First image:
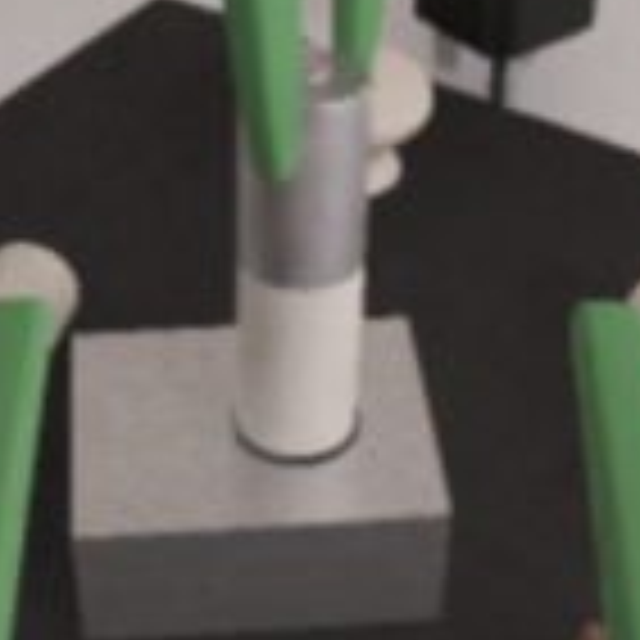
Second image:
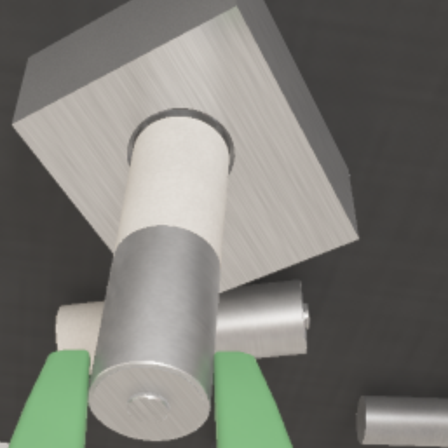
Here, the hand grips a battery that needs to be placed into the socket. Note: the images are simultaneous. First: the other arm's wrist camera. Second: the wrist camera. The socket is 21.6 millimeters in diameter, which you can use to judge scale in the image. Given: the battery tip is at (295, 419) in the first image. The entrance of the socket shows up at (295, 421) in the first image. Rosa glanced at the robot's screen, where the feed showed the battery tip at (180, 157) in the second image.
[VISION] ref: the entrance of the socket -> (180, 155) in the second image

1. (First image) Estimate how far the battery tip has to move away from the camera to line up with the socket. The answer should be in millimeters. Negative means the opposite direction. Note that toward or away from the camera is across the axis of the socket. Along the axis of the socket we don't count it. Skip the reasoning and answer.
0.0

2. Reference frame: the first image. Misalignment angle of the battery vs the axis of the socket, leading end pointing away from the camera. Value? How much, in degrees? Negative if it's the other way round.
-3.0

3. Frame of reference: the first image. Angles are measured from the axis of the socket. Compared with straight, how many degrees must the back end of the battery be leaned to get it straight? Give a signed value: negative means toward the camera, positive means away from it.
-3.0°

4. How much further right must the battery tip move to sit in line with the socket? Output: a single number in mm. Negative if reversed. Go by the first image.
0.0

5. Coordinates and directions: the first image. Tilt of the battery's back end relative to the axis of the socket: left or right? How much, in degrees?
right, 0.9 degrees
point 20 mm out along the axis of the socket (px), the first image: (296, 336)
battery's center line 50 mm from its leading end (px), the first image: (303, 182)
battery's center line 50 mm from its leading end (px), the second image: (159, 320)
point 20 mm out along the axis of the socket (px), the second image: (178, 213)
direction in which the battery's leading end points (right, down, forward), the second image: [0.10, -0.77, 0.63]
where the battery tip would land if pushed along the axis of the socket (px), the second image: (181, 155)
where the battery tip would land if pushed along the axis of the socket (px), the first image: (295, 421)
